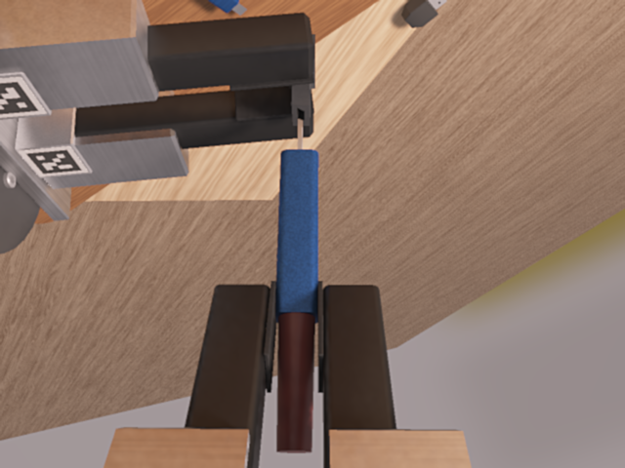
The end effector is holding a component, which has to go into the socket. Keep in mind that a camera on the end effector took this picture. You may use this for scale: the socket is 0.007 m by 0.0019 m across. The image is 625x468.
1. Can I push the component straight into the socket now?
Yes. It's lined up and straight, so guide it straight in.
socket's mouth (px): (300, 115)
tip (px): (300, 124)
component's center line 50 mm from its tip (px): (297, 293)
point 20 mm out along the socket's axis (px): (299, 176)
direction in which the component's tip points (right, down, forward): [0.01, -0.91, 0.41]
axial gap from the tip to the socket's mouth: 3 mm
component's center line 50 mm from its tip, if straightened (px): (296, 293)
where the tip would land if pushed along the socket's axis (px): (300, 115)
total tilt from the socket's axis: 0°
